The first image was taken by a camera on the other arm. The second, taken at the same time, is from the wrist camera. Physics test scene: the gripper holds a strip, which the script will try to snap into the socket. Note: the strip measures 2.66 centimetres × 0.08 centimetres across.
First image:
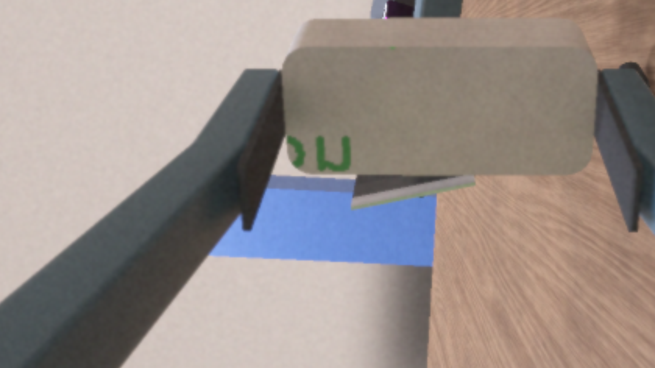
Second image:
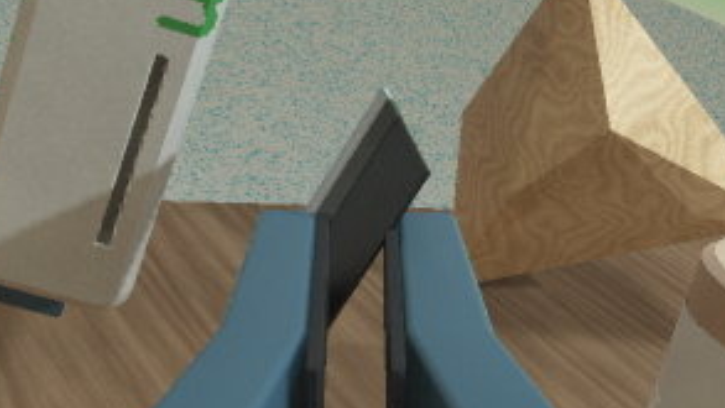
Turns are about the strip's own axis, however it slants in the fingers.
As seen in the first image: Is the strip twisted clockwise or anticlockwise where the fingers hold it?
Anticlockwise
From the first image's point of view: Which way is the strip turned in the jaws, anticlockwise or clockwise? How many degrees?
31° anticlockwise
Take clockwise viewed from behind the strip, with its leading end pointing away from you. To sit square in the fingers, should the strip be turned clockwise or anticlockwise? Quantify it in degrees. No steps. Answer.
31° anticlockwise
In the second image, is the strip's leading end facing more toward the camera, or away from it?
Away
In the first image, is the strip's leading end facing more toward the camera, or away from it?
Toward
